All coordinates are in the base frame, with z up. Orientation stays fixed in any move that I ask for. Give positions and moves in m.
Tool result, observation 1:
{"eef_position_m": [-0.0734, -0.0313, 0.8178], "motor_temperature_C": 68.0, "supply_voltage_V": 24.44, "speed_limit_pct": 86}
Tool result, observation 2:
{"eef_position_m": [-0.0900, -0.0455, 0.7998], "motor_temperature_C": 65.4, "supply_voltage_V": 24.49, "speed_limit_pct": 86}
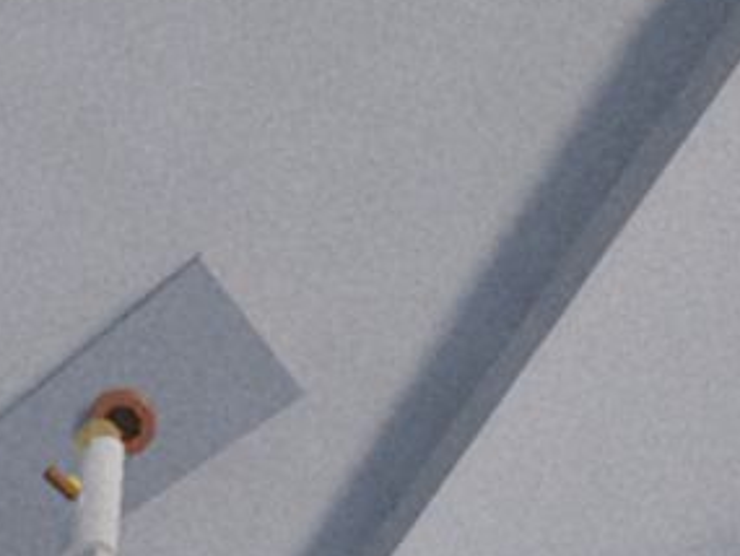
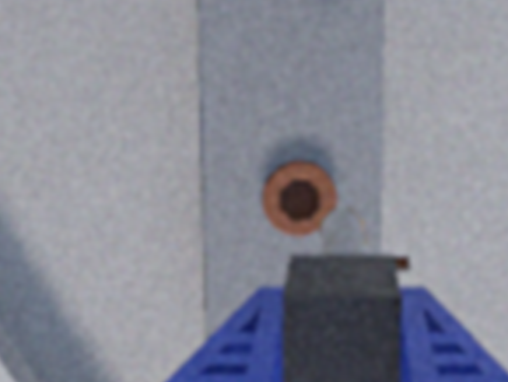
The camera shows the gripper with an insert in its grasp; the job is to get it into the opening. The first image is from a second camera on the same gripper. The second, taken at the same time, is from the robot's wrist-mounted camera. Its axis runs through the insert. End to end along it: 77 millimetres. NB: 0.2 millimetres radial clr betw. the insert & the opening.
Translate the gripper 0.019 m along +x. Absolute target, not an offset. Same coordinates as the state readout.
[-0.0710, -0.0455, 0.7998]
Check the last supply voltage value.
24.49 V
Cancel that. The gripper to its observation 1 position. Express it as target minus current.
[0.0166, 0.0142, 0.0180]
